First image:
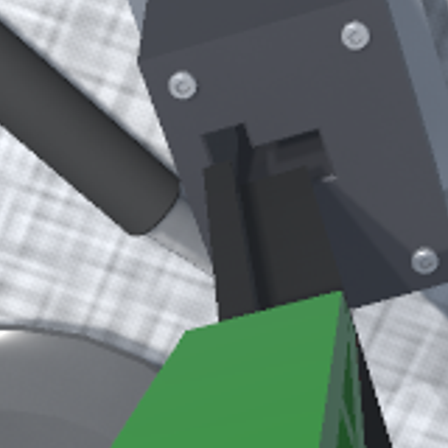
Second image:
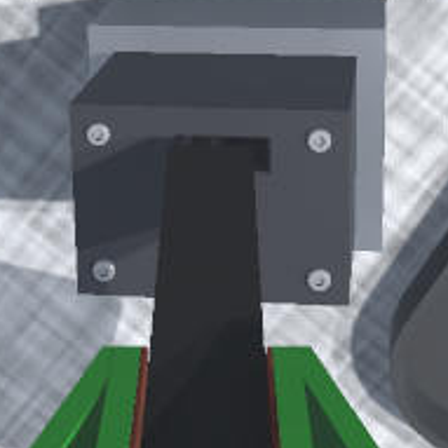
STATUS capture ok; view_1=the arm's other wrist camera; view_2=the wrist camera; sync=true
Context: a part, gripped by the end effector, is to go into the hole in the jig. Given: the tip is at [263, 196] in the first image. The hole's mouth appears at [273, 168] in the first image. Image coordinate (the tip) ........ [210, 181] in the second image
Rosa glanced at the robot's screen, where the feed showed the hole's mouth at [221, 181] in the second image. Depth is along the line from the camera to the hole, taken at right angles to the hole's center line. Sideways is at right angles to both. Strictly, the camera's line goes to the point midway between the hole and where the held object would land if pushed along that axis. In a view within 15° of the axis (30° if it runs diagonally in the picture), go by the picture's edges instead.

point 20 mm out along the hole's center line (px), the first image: [276, 235]
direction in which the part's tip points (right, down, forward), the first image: [-0.10, -0.20, 0.98]
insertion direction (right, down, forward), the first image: [-0.05, -0.35, 0.94]
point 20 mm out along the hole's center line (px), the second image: [206, 223]
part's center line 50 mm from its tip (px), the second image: [208, 336]
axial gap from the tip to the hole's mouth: 5.4 mm
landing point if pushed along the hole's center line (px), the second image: [214, 171]
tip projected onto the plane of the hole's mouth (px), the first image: [263, 179]
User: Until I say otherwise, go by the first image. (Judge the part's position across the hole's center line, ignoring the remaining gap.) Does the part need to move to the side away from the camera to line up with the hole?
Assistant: No
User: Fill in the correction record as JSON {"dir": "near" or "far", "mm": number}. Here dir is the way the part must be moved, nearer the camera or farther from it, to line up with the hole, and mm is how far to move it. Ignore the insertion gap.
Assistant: {"dir": "near", "mm": 1.8}
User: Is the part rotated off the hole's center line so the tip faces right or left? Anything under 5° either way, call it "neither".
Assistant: neither
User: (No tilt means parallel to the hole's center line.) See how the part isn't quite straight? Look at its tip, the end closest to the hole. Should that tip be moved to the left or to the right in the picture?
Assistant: Right
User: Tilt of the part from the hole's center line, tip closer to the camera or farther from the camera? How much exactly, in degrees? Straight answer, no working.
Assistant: farther, 9.0°
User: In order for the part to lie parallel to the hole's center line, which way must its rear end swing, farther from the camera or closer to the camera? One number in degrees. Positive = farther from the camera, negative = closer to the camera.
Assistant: 9.0
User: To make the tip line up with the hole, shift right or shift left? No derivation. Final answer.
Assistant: right
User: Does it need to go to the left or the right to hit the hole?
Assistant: right
